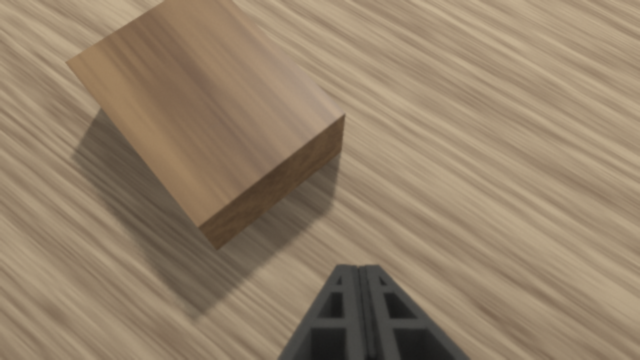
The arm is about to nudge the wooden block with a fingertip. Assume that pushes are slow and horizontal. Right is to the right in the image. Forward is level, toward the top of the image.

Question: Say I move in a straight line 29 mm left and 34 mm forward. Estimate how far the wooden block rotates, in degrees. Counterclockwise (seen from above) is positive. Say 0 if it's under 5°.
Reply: 0
